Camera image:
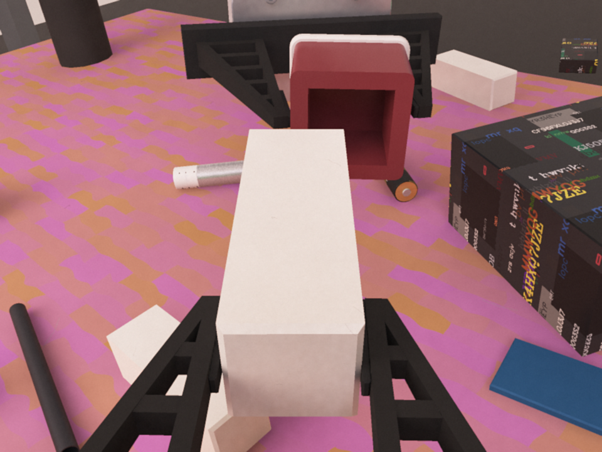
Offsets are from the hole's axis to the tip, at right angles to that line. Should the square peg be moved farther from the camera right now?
No

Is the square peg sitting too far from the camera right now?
Yes

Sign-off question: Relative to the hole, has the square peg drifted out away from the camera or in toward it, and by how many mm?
Out away from the camera, 0.8 mm

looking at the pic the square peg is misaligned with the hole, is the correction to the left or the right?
to the right

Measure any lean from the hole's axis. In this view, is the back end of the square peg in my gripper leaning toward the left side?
No

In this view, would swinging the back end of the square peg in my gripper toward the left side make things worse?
No
